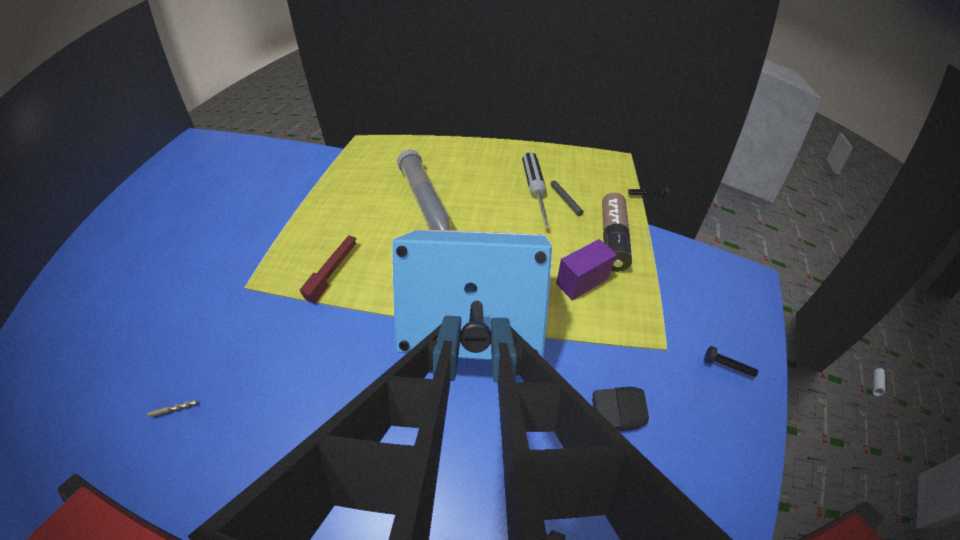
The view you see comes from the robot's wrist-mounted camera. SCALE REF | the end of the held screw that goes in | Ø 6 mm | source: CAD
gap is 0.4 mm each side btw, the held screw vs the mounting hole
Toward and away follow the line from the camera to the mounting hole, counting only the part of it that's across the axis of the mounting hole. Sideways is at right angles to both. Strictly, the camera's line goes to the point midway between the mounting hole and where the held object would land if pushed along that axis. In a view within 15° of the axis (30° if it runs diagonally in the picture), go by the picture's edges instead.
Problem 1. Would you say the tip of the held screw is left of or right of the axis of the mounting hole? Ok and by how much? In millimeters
Right, 5.7 mm
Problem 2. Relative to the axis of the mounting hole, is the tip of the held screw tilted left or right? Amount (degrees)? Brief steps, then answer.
Tip at (476, 306)
30 mm back along its center line: (476, 328)
If it were straight, that would be at (469, 329)
The difference has a component of 6.4 px right
At about 2.55 px/mm, that's 6.4 / 2.55 = 2.5 mm
Its tail end leans asin(2.5 / 30) = 5° that way, so its tip points left
Answer: Left, 5°
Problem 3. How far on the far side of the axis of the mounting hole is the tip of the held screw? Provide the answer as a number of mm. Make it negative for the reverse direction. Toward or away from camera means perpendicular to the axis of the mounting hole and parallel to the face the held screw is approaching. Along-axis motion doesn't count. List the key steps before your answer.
Tip at (476, 306), mounting hole at (470, 289)
Gap along the axis ≈ 10.1 mm
Pushed straight in, it lands at (478, 300)
Its miss has a component of 7.3 px away from the camera
Scale that way ≈ 1.94 px/mm
Offset = 7.3 / 1.94 = 3.8 mm
Answer: +3.8
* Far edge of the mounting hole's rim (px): (468, 295)
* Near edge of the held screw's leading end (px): (478, 300)
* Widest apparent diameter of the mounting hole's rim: 14 px
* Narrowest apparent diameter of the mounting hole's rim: 13 px
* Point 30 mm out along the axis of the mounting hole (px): (462, 307)
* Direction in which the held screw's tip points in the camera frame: [0.00, -0.20, 0.98]
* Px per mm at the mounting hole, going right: 2.0
